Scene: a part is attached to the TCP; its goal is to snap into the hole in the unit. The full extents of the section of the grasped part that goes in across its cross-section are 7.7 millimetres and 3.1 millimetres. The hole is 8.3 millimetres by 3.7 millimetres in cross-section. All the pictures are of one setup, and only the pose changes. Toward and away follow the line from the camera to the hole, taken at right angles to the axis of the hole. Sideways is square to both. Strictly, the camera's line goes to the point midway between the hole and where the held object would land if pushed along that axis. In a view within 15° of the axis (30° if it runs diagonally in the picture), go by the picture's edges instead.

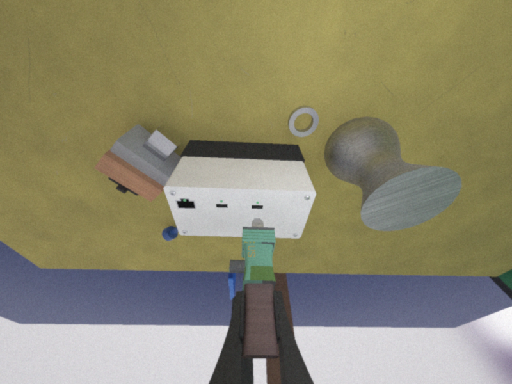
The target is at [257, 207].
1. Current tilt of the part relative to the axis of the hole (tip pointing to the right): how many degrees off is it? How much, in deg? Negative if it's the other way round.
0

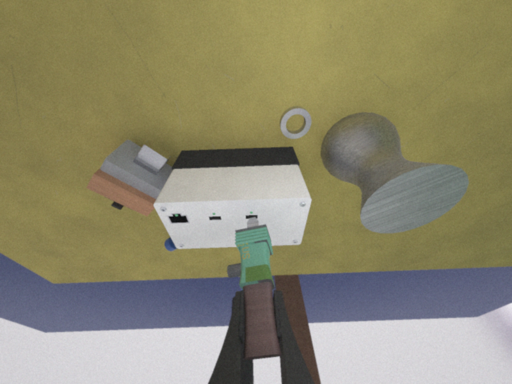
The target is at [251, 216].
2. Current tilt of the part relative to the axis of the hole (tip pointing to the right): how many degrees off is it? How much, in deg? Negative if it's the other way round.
-2

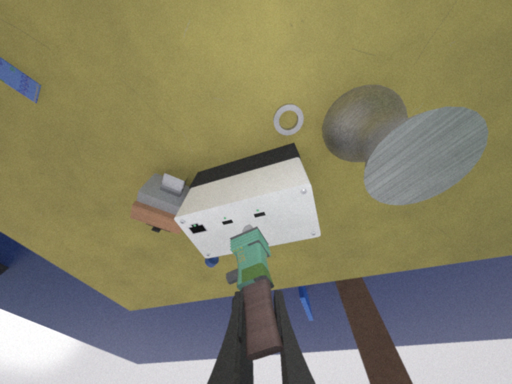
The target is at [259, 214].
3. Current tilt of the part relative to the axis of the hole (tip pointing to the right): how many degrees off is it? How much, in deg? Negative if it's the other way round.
-8

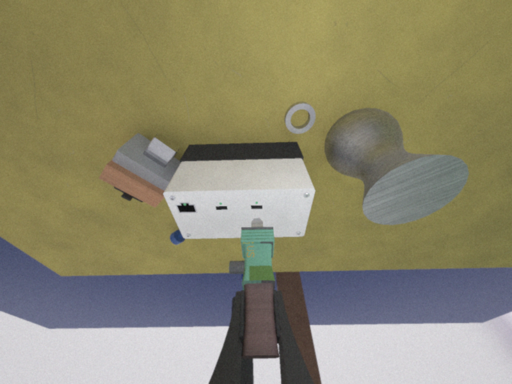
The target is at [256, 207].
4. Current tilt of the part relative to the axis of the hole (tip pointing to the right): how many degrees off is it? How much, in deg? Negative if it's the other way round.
0

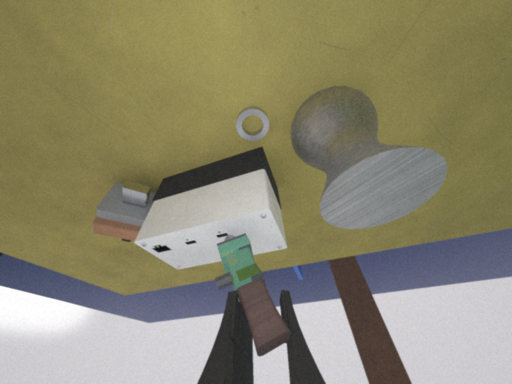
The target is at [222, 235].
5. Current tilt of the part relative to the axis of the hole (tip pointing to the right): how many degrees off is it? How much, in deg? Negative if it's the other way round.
-16

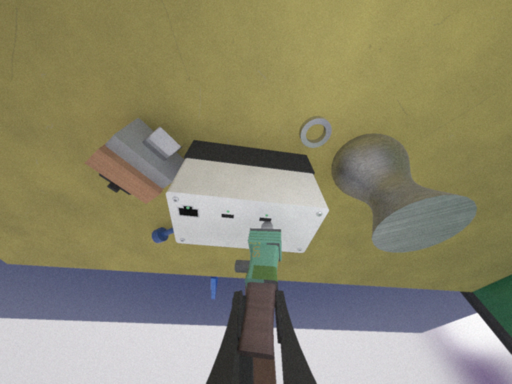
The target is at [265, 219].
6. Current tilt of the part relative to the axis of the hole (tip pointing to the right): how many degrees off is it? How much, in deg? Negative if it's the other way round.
7

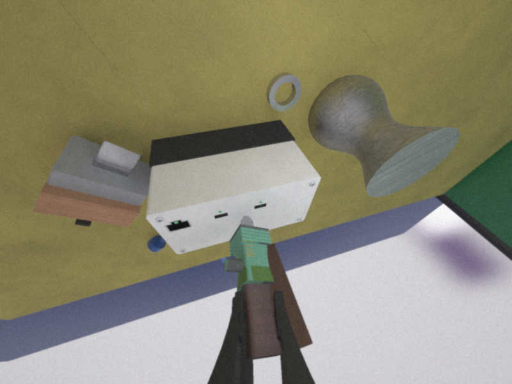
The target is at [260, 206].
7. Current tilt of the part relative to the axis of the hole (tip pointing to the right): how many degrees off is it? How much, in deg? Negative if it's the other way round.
7

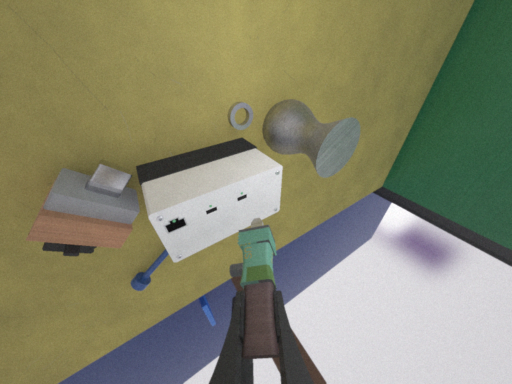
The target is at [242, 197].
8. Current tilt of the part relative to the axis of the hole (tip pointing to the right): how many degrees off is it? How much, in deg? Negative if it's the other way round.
29
